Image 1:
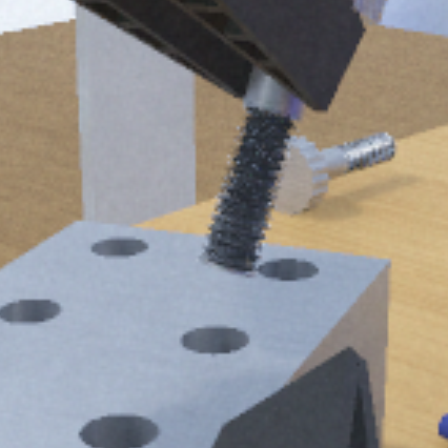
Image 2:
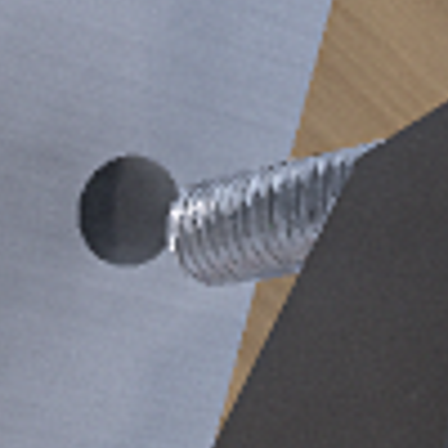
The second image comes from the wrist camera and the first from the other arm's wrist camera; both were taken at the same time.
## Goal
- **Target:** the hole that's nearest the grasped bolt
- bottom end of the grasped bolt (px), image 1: [226, 268]
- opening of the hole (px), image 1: [214, 339]
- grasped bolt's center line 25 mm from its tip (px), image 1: [271, 115]
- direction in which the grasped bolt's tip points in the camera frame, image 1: [-0.28, 0.94, 0.18]
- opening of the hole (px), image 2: [130, 211]
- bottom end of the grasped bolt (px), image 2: [205, 234]
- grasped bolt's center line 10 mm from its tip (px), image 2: [280, 220]
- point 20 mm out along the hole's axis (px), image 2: [223, 243]
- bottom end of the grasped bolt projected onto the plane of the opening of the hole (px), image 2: [148, 215]
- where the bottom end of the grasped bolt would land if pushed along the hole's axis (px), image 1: [227, 341]
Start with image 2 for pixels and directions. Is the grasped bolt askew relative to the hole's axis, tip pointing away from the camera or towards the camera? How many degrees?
towards, 9°
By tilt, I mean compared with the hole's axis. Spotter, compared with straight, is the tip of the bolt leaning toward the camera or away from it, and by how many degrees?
Toward the camera, 9°
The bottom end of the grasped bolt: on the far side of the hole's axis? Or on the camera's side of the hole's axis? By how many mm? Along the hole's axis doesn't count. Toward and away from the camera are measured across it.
far side, 2.1 mm
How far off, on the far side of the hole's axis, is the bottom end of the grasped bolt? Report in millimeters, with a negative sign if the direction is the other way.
+2.1
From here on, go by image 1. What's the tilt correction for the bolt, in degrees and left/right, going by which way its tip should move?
17° right
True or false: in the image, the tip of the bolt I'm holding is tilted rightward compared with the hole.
False
